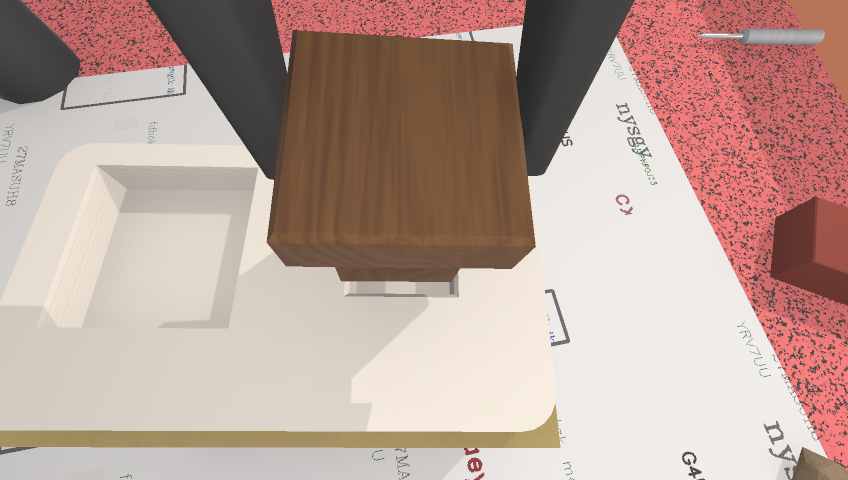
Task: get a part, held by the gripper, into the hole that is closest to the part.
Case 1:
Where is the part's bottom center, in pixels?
[397, 230]
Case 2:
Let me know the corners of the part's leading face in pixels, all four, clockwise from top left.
[346, 181], [447, 184], [451, 282], [340, 281]
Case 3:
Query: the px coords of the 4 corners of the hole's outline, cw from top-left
[355, 198], [452, 199], [454, 293], [348, 292]
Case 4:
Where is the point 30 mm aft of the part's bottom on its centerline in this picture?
[402, 160]
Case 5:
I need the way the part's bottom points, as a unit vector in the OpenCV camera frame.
[-0.09, 0.34, 0.94]
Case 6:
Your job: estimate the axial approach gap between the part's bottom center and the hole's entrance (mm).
7.3 mm
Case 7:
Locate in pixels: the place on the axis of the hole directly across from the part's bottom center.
[402, 231]
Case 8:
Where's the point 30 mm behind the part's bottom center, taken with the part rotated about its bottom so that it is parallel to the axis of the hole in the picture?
[390, 152]
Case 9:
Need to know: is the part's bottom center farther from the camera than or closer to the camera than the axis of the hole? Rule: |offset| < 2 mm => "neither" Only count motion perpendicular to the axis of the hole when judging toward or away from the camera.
neither
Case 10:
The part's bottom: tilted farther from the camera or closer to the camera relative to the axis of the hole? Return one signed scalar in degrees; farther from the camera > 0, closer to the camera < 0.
3
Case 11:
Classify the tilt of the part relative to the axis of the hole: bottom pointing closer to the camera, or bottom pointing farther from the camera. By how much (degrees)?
farther, 3°
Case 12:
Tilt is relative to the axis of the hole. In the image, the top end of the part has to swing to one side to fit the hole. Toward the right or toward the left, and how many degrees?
Toward the left, 3°
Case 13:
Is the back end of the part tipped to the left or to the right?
right
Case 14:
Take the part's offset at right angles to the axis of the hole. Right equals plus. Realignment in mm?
1.1 mm
